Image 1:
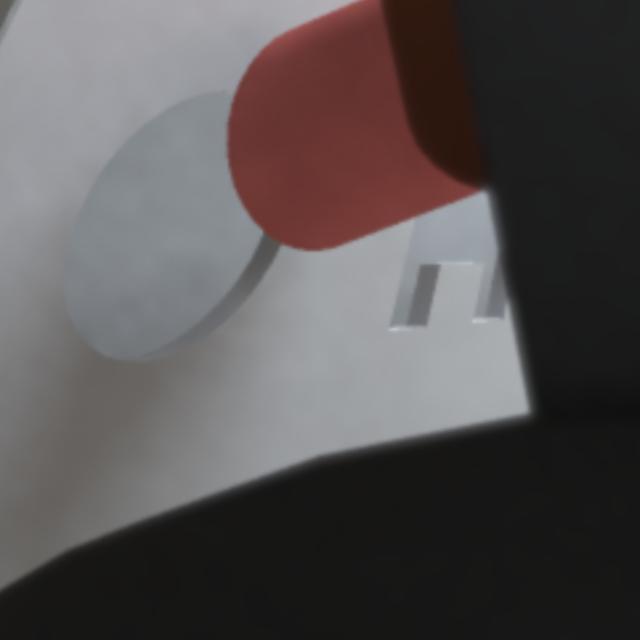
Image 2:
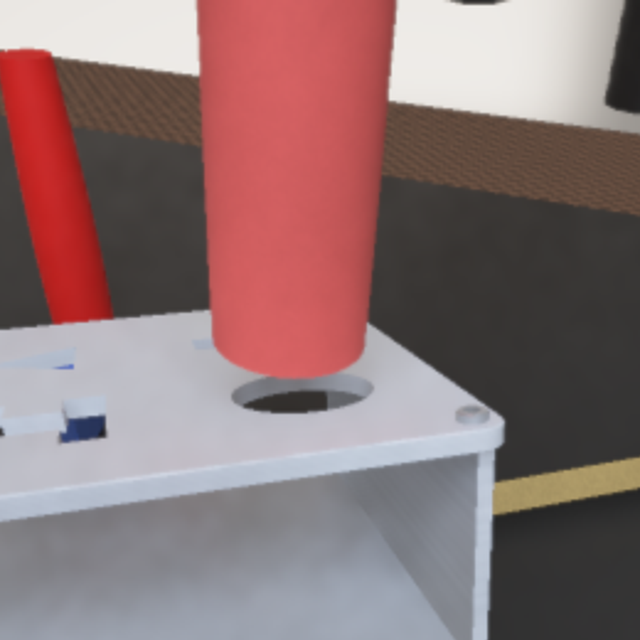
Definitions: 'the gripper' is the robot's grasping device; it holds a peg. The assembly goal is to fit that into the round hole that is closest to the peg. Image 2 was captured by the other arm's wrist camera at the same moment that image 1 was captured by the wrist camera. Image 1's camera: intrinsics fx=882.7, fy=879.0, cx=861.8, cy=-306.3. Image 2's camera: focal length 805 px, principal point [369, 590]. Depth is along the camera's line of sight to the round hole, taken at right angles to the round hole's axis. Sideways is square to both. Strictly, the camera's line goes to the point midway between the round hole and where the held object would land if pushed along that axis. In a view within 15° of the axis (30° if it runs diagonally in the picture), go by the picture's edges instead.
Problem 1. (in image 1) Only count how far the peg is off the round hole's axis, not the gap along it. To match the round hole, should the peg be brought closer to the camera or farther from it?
Closer
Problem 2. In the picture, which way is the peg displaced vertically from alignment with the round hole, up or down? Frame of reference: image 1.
Up
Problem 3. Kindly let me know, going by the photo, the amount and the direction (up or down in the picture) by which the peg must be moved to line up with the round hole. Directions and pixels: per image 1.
Down, 9 mm
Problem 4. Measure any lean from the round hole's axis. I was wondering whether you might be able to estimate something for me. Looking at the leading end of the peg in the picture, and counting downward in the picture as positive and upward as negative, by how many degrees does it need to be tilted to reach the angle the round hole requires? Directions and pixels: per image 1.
-16°
